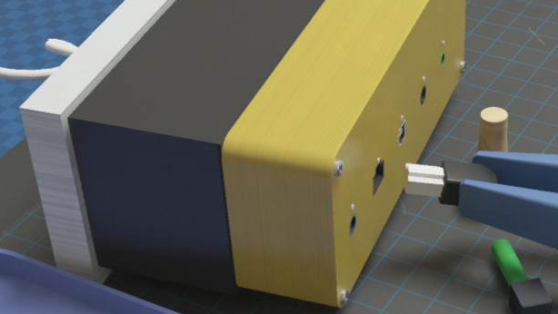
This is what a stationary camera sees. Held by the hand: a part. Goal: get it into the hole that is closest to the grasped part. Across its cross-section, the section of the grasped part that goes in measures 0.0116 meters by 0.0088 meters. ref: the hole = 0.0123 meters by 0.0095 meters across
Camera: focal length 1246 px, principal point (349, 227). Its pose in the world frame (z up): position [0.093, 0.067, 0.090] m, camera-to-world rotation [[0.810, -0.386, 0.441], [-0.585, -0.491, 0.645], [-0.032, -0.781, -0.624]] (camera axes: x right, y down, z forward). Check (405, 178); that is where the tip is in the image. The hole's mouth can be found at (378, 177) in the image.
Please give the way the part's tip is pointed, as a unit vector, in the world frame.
[-0.83, 0.51, 0.21]
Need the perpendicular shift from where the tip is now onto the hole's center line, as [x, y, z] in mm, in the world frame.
[-2.7, -1.9, 0.6]
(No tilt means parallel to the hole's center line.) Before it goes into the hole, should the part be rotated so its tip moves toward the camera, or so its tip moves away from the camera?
It should be rotated so its tip moves away from the camera.
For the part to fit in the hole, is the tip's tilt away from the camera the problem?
No
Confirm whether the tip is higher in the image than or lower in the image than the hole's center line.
Higher
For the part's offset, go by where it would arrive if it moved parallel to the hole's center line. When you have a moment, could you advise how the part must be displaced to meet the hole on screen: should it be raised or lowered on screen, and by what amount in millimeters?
Lowered, 1.5 mm
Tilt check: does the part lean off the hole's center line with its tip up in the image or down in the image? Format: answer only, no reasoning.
Down
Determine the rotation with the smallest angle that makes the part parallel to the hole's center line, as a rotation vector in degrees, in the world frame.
[-10, -7, -23]
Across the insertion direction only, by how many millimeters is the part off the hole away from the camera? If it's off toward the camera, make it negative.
+3.0 mm
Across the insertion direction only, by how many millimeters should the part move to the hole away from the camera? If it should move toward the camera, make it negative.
-3.0 mm
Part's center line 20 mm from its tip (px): (452, 183)
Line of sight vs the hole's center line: 75°
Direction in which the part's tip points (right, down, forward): [-0.98, -0.10, -0.17]
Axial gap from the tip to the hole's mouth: 10.7 mm
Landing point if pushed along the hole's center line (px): (380, 173)
